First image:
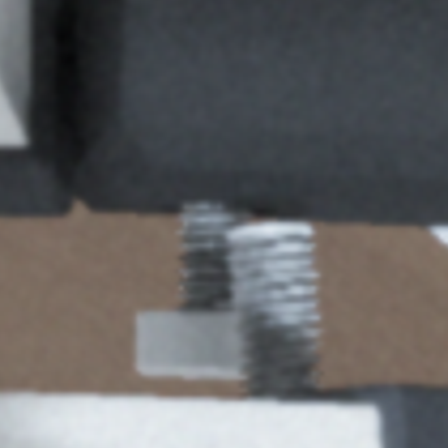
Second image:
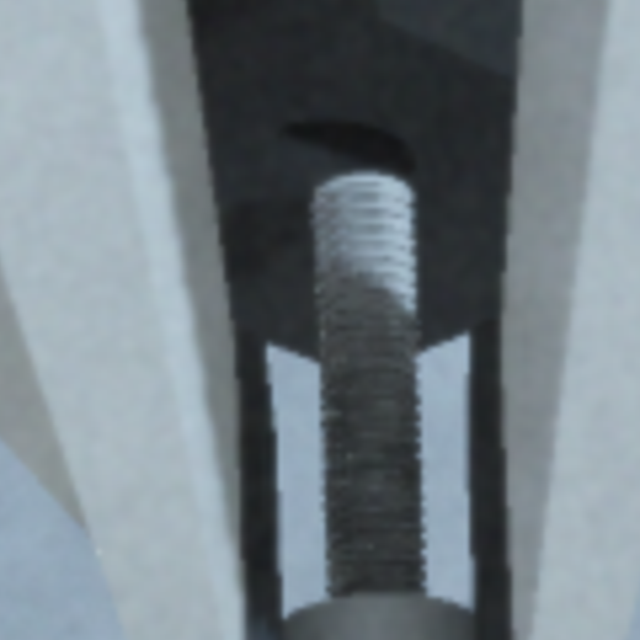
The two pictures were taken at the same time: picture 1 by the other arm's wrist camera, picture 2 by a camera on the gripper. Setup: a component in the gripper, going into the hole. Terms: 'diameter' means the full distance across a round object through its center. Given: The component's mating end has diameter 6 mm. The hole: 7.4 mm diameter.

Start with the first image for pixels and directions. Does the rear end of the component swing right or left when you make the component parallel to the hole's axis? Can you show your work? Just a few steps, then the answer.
Tip at [270, 229]
10 mm back along its center line: [280, 377]
If it were straight, that would be at [265, 378]
The difference has a component of 15.3 px right
At about 14.89 px/mm, that's 15.3 / 14.89 = 1.0 mm
Its rear end leans asin(1.0 / 10) = 6° that way, so its tip points left
=> Left
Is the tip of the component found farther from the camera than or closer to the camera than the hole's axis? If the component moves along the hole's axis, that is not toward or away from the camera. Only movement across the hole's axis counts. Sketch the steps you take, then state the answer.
The first image: tip at [270, 229], hole at [256, 191]
The second image: tip at [362, 194], hole at [339, 155]
Let g be the gap along the axis, d the offset away from the first image's camera, and s the offset to the right in the first image
s ≈ 1.0 mm
In the first image it looks 2.5 mm out along the axis: 1.0 g + 0.08 d = 2.5
In the second image it looks 1.6 mm across the axis (right is positive): -0.44 d + 0.9 s = 1.6
Solving: g = 2.6 mm, d = -1.6 mm
=> Closer
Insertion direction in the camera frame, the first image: [0.03, -1.00, 0.00]
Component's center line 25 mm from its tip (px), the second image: [377, 605]
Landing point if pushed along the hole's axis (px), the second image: [366, 151]
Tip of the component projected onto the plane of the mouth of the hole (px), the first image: [271, 189]
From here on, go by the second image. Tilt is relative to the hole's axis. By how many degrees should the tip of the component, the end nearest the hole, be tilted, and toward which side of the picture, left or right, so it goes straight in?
7° to the right
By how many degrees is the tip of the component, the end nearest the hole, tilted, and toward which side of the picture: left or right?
7° to the left
